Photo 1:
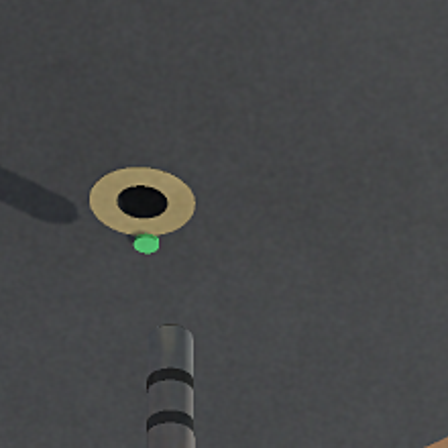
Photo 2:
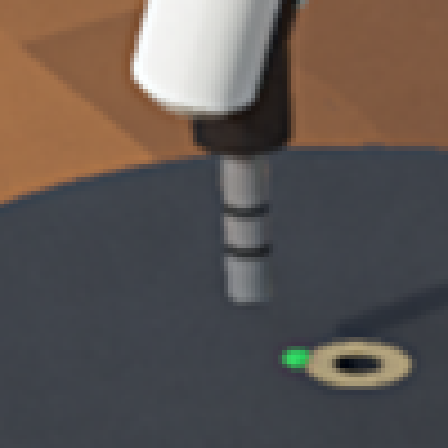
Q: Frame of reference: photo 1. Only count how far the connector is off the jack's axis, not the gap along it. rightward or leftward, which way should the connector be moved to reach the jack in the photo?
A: leftward
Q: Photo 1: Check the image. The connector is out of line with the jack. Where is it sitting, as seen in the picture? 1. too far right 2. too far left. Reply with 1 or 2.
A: 1
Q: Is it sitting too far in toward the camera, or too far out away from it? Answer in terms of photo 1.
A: Too far out away from it
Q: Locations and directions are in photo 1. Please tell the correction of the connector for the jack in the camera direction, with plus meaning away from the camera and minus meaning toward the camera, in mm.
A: -8 mm
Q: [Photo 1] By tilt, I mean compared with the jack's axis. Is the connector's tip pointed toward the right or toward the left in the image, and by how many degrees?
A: Toward the left, 3°
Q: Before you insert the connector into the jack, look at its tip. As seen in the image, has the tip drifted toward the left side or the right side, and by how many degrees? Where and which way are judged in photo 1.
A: The left side, 3 degrees
